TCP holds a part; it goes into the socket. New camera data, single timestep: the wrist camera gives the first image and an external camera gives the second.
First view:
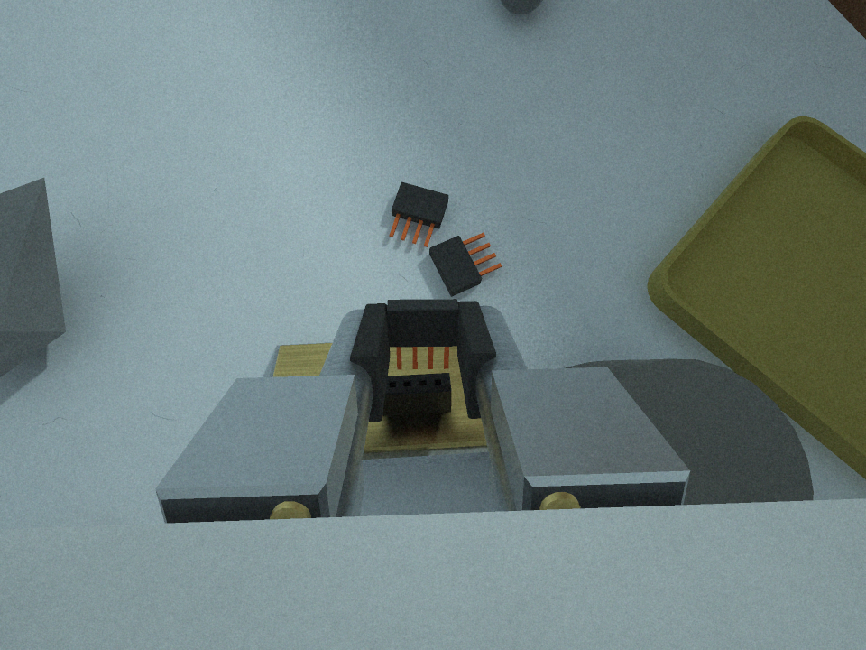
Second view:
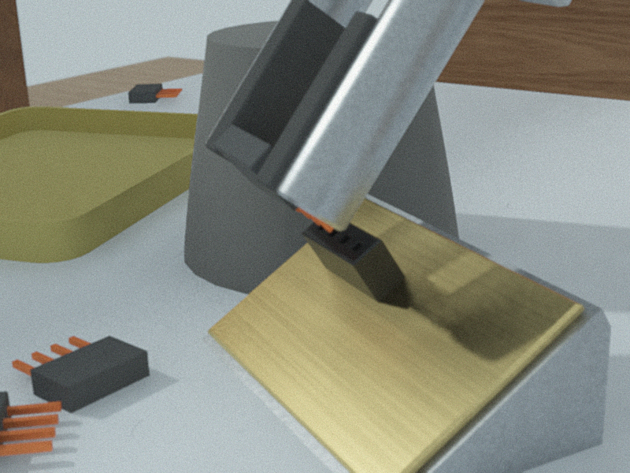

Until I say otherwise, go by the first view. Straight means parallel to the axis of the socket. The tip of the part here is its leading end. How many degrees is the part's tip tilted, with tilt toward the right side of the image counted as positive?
-2°
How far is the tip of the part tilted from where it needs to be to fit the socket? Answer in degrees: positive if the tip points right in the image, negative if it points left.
-2°
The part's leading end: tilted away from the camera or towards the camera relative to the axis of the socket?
Towards
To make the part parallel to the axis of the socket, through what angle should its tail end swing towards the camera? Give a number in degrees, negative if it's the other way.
10
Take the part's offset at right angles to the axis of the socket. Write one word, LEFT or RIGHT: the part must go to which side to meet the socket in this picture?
LEFT
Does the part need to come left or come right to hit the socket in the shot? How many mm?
Left, 2.7 mm
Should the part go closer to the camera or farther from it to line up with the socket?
Closer
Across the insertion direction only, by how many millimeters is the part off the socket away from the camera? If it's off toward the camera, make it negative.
+1.7 mm
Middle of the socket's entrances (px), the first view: [415, 383]
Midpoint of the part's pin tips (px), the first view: [422, 367]
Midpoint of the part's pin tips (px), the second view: [315, 218]
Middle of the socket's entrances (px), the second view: [339, 235]
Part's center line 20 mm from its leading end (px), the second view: [254, 158]
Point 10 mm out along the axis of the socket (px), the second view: [316, 201]
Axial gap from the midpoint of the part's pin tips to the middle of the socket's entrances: 5.5 mm
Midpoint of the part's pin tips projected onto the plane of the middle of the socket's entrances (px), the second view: [327, 236]
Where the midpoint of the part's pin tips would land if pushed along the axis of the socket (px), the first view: [423, 378]
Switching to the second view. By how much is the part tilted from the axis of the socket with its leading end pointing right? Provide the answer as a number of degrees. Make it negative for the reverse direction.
10
